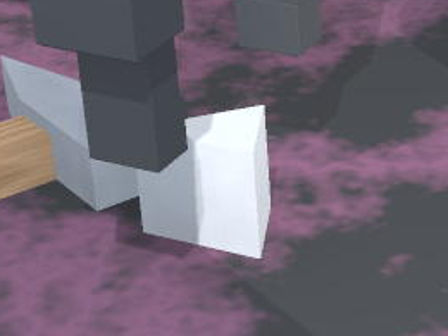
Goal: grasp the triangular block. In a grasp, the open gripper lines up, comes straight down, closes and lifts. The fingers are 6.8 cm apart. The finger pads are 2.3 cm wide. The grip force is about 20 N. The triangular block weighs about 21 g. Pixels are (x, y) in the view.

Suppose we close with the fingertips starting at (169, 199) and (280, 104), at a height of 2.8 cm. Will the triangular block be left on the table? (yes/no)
no
